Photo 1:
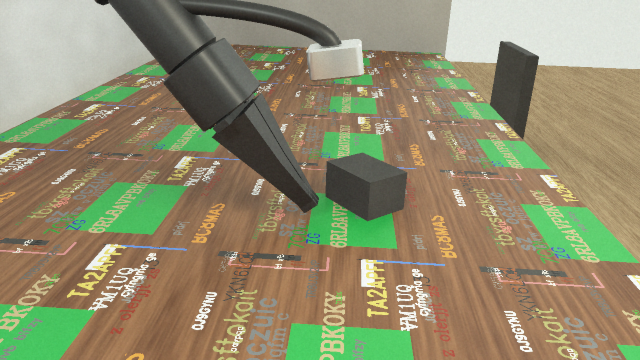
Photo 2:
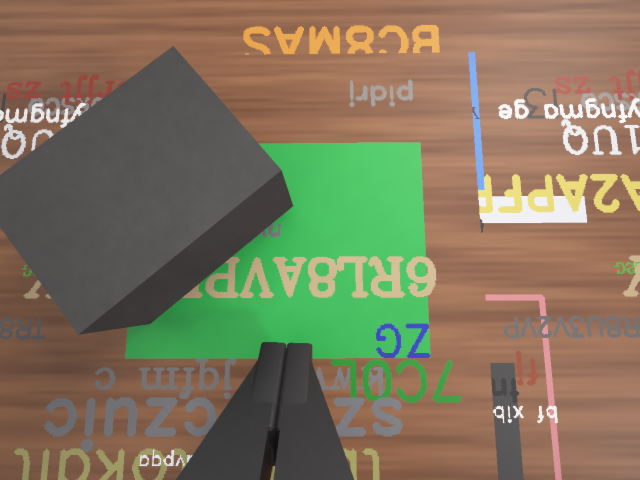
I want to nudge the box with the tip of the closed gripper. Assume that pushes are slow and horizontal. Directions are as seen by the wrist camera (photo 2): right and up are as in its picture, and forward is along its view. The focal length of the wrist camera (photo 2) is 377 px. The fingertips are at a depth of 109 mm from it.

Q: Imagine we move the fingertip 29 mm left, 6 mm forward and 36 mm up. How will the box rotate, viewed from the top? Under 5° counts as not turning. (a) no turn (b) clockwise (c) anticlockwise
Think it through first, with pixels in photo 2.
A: The push goes from (287, 360) to (194, 236).
In photo 2, it goes mostly up.
The center of mass is at (160, 200). Projected to the push's height, it's at (169, 206).
The push's line passes through the center of mass.
Pushing up, through the center of mass, slides it with almost no turn.
Answer: a

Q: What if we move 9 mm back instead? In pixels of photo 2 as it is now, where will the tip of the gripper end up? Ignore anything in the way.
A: (284, 372)

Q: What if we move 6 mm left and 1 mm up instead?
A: (267, 356)
